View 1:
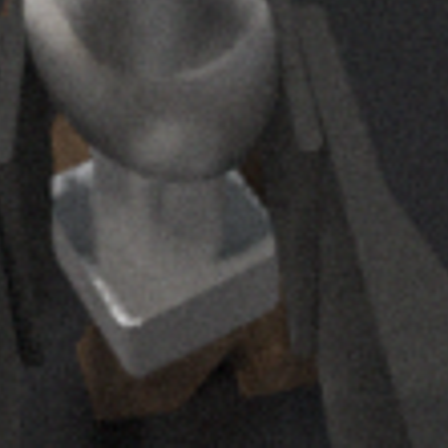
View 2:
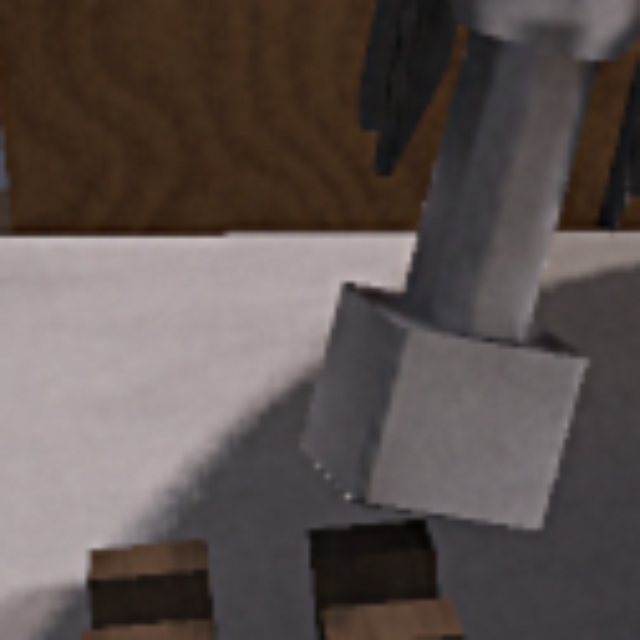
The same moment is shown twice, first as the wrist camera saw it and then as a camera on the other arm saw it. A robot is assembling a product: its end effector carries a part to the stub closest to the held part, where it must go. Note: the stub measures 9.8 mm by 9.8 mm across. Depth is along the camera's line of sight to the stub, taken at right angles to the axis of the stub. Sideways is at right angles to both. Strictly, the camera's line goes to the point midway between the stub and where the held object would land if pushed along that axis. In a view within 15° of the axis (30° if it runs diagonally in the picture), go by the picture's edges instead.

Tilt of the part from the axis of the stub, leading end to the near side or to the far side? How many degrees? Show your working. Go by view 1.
Leading end at (165, 278)
30 mm back along its center line: (155, 134)
If it were straight, that would be at (270, 115)
The difference has a component of 64.4 px to the near side
At about 9.62 px/mm, that's 64.4 / 9.62 = 6.7 mm
Its top leans asin(6.7 / 30) = 13° that way, so its leading end points to the far side
Answer: 13° to the far side
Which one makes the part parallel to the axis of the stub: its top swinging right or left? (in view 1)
right
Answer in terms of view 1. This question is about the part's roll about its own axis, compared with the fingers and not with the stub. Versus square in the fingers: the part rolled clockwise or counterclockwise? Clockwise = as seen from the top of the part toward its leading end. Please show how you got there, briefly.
Across its leading end, its midline runs from (91, 314) to (237, 242)
Square in the fingers, that would run from (81, 281) to (249, 274)
So it's rolled about 27° counterclockwise
Answer: counterclockwise
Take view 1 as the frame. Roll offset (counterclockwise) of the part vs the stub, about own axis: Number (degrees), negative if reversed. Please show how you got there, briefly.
Across its leading end, its midline runs from (91, 314) to (237, 242)
Matched to the stub, that would run from (83, 297) to (245, 257)
So it's rolled about 14° counterclockwise
Answer: +14
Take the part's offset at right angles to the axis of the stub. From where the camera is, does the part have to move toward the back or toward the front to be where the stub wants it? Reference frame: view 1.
back
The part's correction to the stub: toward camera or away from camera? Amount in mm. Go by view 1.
Away from camera, 3.1 mm.
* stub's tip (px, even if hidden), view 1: (192, 287)
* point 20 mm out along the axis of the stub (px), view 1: (259, 192)
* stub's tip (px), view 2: (370, 538)
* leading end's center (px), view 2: (417, 490)
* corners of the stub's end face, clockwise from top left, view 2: (307, 529), (425, 518), (435, 548), (313, 559)
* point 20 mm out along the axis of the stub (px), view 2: (350, 300)
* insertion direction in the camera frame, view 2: [0.11, 0.96, 0.26]
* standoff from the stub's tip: 3.7 mm
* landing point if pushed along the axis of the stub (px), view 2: (420, 533)
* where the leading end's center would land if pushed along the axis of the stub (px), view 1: (155, 294)
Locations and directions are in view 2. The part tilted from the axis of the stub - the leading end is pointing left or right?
left
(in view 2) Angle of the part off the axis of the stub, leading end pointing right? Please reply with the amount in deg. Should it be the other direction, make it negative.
-18
